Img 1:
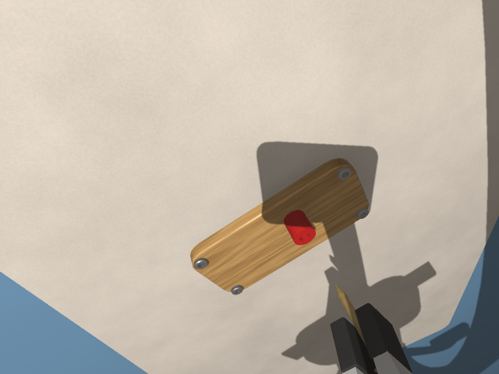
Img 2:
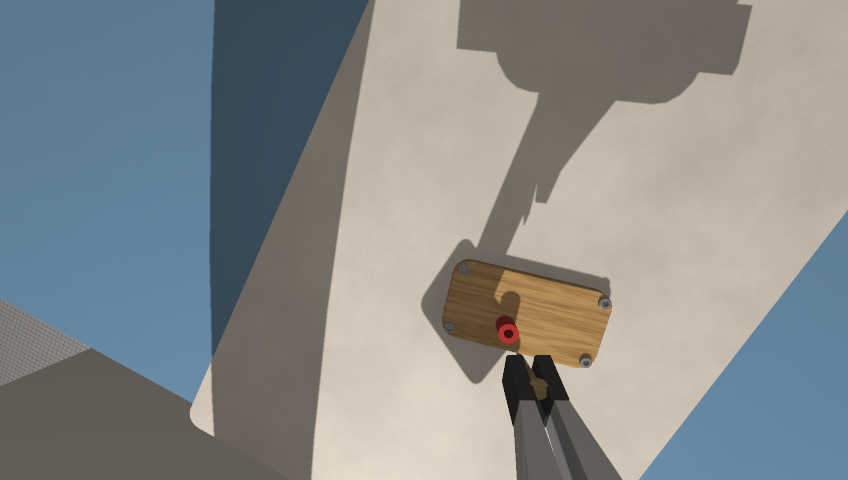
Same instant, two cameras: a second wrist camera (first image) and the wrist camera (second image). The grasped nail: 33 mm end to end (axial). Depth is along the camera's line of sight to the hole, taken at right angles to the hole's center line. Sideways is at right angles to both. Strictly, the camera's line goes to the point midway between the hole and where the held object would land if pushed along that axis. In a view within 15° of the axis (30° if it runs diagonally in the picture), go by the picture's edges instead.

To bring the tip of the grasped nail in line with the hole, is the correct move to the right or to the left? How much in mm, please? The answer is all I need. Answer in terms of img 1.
1.1 mm left
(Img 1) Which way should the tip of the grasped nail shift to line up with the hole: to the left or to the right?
left
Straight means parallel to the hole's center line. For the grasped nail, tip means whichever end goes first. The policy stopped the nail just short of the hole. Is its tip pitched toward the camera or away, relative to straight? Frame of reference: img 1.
Its tip is pitched toward the camera.
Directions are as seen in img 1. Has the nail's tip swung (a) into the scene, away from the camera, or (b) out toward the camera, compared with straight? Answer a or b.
b
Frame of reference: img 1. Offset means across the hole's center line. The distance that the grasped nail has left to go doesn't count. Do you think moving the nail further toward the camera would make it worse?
No
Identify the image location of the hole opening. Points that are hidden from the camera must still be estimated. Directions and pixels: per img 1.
[304, 237]
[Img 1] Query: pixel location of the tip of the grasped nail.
[335, 284]
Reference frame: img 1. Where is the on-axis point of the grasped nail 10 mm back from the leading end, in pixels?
[348, 307]
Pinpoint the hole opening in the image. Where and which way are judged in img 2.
[508, 333]
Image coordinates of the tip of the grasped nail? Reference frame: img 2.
[517, 353]
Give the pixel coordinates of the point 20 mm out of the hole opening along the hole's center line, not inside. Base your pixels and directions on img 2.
[515, 352]
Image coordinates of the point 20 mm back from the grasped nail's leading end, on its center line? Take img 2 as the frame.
[528, 373]
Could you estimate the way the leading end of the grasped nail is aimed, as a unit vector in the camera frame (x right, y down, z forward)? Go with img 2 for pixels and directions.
[0.06, -0.04, 1.00]
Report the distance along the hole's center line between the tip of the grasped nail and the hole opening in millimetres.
25.4 mm
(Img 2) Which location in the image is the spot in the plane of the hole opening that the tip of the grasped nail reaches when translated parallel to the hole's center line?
[507, 329]
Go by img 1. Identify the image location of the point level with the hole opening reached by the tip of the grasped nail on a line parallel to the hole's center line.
[308, 238]
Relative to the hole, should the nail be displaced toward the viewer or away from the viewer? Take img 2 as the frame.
Away from the viewer
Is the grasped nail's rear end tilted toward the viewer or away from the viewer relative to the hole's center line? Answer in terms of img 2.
toward
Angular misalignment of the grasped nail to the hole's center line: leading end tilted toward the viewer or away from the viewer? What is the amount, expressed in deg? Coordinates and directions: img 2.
5° away
